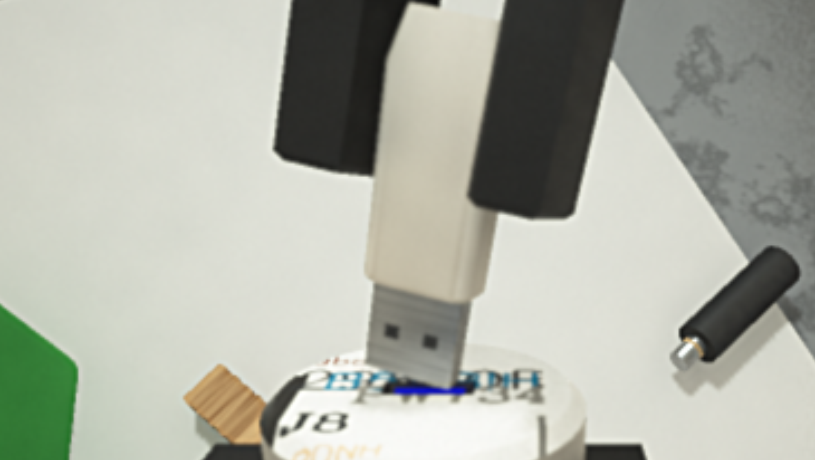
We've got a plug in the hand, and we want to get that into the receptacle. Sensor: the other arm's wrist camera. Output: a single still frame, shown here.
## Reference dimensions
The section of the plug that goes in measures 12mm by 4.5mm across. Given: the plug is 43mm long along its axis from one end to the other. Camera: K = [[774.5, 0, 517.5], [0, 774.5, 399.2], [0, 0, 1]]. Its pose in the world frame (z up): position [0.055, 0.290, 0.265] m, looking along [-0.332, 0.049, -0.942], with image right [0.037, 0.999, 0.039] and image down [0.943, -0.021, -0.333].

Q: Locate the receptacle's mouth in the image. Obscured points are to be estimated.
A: [429, 387]
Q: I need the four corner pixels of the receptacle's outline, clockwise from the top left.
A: [385, 380], [476, 380], [474, 395], [379, 395]
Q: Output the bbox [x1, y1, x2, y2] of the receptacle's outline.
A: [379, 380, 476, 395]
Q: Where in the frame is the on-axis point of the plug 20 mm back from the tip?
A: [433, 222]
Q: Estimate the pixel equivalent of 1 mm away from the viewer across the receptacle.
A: 2.8
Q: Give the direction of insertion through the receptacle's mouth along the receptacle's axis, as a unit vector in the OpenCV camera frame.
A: [0.00, 0.92, 0.40]
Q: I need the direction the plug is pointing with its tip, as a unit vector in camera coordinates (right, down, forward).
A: [-0.18, 0.90, 0.39]
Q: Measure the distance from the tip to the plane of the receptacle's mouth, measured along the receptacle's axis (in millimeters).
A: 3.0
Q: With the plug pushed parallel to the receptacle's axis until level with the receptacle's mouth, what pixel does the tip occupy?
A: [413, 393]
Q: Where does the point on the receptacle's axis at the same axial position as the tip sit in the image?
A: [428, 367]
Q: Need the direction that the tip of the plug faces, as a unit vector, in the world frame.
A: [0.72, -0.18, -0.67]
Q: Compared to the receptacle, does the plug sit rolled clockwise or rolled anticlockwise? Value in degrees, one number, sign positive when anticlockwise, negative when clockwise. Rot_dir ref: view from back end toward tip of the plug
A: -16
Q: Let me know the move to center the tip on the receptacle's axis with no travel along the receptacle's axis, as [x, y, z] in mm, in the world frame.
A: [-1.3, 2.0, -1.5]
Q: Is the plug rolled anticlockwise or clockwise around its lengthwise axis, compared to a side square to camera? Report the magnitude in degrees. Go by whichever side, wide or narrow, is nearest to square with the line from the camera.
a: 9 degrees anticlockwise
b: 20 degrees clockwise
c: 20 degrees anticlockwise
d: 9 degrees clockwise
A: b
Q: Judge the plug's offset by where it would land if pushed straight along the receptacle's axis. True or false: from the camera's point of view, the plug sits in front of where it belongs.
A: True
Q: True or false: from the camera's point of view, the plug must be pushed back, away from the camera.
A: True
